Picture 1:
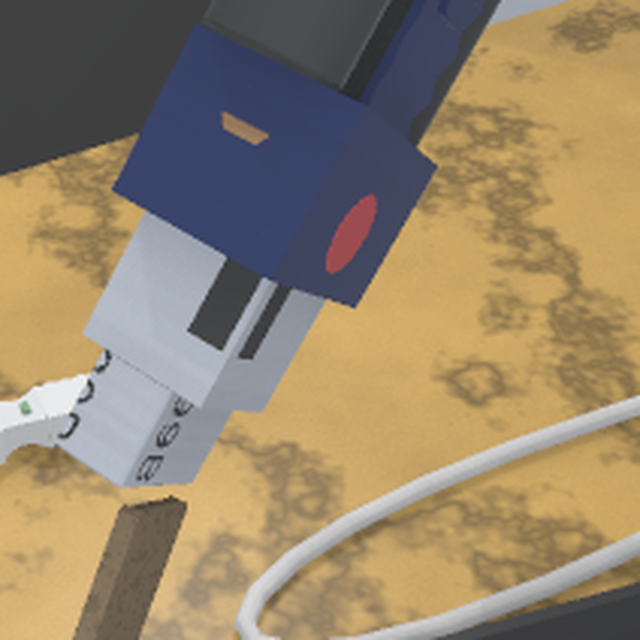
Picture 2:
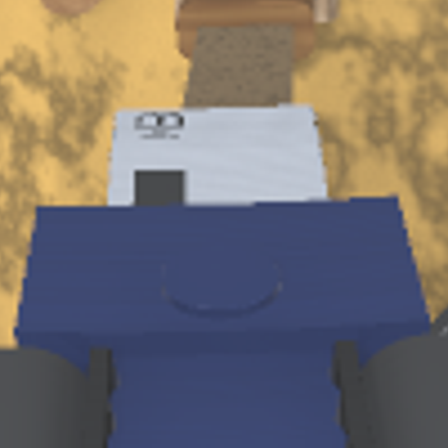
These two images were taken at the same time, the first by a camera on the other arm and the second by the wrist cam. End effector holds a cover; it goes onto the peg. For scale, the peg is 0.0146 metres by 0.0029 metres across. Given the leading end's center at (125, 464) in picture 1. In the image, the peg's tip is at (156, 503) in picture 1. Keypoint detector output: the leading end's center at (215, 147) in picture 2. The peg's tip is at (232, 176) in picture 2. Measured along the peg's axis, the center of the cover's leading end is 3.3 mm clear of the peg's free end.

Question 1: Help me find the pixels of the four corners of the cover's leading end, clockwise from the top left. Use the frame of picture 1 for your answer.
(51, 442), (130, 443), (193, 484), (119, 489)

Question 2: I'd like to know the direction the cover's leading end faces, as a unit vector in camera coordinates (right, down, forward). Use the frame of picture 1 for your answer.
[-0.45, 0.85, 0.28]

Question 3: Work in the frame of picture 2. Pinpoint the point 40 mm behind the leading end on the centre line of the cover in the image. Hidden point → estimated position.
(223, 359)

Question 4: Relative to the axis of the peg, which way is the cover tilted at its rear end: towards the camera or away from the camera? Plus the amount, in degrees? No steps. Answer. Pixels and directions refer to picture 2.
away, 8 deg

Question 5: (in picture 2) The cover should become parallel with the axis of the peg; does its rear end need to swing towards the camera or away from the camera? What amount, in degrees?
towards, 8 deg

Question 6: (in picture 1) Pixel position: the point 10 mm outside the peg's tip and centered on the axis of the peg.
(182, 431)

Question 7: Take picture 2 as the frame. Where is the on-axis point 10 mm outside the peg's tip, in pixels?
(228, 211)

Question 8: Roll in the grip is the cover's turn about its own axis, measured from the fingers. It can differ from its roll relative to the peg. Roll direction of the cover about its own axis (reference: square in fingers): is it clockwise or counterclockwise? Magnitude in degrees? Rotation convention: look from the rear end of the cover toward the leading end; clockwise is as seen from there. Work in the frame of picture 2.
0 deg

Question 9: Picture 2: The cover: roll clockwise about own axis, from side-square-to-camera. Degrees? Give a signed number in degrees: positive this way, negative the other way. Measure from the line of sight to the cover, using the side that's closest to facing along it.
0

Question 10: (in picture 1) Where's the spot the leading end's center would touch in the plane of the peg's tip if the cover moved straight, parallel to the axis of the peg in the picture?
(117, 488)

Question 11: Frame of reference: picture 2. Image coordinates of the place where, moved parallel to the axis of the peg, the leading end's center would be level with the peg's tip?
(217, 137)

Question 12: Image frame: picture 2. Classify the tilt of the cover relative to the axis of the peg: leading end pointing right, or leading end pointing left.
left

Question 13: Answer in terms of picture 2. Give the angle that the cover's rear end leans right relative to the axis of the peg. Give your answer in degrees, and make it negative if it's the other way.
4

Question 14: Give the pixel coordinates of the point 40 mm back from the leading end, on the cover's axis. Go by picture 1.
(282, 177)

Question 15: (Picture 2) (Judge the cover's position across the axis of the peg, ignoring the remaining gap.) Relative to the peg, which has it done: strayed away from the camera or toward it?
toward

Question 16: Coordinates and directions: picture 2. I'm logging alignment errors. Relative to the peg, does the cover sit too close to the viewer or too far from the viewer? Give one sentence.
It sits too close to the viewer.
